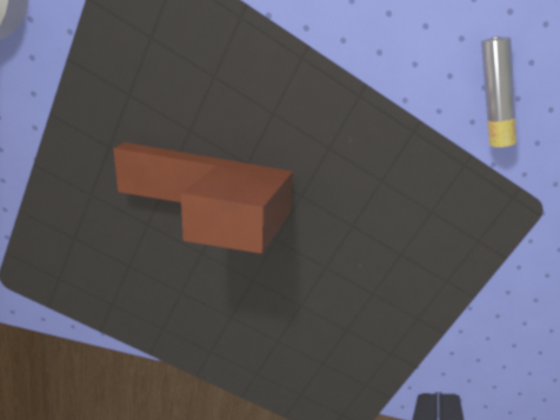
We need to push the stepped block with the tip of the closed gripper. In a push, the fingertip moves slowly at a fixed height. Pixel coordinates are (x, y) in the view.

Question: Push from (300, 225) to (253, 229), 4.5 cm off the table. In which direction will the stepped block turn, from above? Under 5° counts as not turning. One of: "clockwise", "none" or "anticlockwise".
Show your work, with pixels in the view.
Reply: In the view, it goes mostly left.
The center of mass is at (224, 196). Projected to the push's height, it's at (214, 206).
The push's line passes below the center of mass.
Pushing left, below the center of mass, turns it clockwise.
Answer: clockwise
